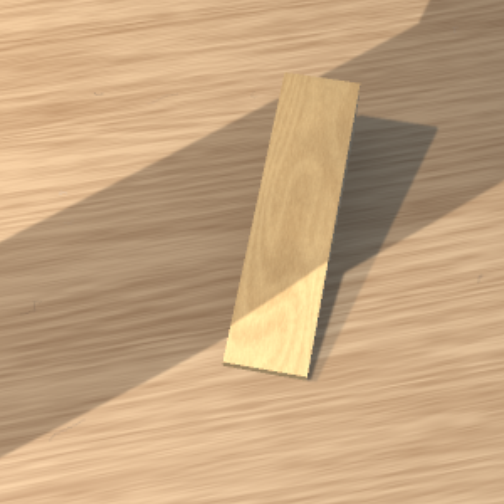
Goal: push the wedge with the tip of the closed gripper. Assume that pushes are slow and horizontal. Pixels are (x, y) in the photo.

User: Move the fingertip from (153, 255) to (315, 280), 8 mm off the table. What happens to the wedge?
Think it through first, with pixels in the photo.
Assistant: In the photo, it goes mostly right.
The center of mass is at (301, 191).
The push's line passes below the center of mass.
Pushing right, below the center of mass, turns it counterclockwise.
Answer: It slides, and turns counterclockwise by about 30° (seen from above).
